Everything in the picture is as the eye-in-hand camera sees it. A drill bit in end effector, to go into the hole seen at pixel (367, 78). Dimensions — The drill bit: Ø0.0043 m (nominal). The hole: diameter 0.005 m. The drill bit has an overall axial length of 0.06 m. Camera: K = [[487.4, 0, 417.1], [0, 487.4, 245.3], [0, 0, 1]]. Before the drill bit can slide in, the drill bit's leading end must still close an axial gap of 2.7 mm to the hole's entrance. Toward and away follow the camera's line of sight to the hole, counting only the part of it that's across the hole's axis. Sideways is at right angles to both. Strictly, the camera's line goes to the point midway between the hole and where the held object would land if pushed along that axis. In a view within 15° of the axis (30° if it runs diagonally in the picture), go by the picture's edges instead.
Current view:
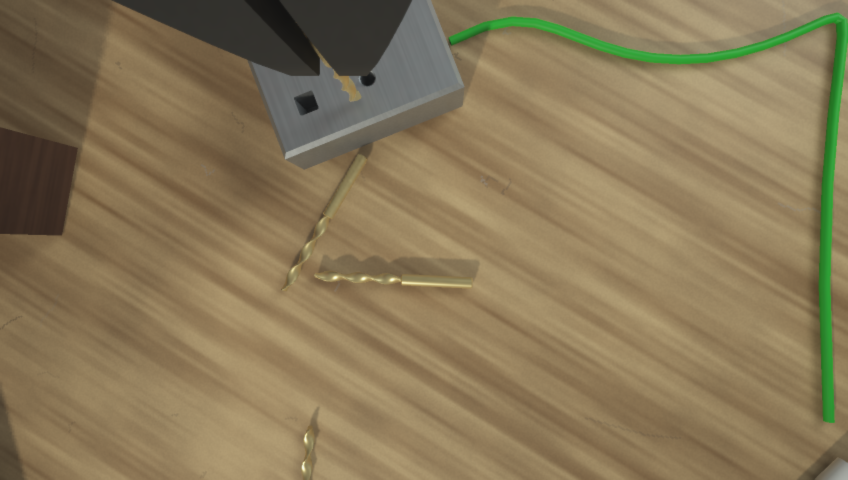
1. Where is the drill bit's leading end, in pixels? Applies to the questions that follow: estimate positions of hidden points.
(355, 98)

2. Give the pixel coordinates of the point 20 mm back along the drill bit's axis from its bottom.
(342, 77)

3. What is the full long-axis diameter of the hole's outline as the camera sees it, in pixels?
15 px

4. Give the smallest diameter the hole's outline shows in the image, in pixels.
15 px

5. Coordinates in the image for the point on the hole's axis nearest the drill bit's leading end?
(365, 75)

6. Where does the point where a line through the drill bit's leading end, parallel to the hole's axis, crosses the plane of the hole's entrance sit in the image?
(356, 100)

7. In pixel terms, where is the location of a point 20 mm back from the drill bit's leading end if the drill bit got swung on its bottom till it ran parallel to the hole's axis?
(342, 77)

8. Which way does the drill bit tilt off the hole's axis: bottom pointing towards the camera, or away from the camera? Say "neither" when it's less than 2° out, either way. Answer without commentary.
neither

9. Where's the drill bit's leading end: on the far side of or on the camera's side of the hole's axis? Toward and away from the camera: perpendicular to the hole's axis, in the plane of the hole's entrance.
Camera's side

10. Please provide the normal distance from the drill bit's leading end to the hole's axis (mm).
8.3 mm
